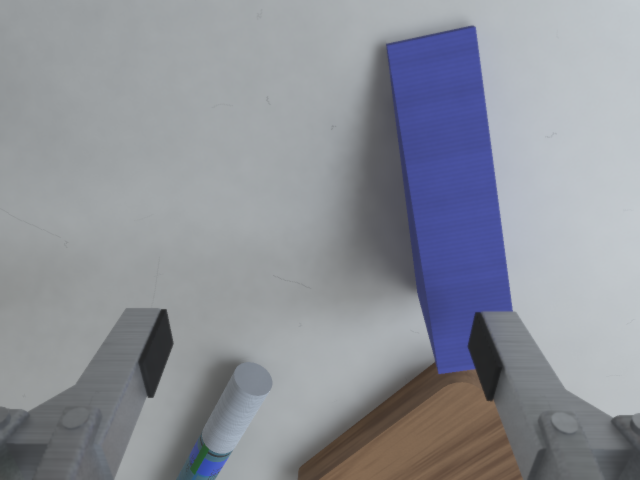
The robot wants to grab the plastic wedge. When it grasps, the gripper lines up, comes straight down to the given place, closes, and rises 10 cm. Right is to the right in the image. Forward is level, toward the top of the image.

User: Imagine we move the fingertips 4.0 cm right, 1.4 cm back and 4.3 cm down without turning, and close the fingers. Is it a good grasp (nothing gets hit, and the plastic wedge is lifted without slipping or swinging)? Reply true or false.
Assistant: true

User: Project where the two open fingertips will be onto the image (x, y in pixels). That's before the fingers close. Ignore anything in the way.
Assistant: [324, 273] and [546, 275]

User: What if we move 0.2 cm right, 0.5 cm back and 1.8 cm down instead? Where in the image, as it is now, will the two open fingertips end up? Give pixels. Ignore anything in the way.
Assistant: [195, 297] and [457, 300]

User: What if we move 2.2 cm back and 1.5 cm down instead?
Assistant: [195, 346] and [446, 349]

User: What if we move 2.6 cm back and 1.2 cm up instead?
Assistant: [175, 431] and [465, 434]

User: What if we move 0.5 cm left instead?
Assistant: [150, 325] and [450, 328]

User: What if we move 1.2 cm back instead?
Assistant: [177, 359] and [463, 362]

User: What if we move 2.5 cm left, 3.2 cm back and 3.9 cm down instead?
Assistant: [146, 320] and [359, 322]
